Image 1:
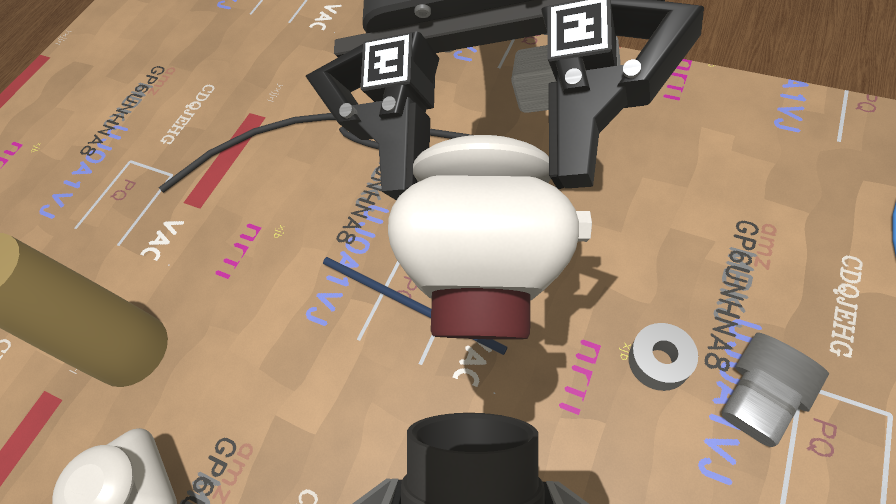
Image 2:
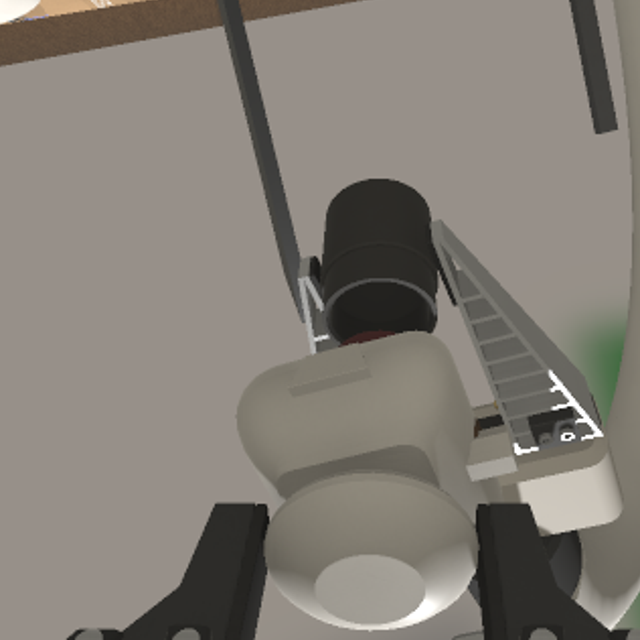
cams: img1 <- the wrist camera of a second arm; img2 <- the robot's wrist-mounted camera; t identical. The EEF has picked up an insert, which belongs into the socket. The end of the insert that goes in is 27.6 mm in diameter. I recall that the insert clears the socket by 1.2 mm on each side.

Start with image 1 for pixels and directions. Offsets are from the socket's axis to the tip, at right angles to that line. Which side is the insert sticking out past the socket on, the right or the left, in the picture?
right

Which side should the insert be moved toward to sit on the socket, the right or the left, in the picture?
left

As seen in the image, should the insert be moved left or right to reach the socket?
Left

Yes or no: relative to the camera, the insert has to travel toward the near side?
Yes

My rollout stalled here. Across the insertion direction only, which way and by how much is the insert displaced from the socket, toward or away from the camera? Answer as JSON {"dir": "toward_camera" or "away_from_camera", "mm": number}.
{"dir": "away_from_camera", "mm": 7.2}

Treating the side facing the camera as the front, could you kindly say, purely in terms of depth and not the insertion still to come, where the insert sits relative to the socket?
Behind it

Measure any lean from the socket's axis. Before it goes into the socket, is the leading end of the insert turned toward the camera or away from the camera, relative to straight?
toward

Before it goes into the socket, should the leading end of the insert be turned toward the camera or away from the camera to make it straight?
away
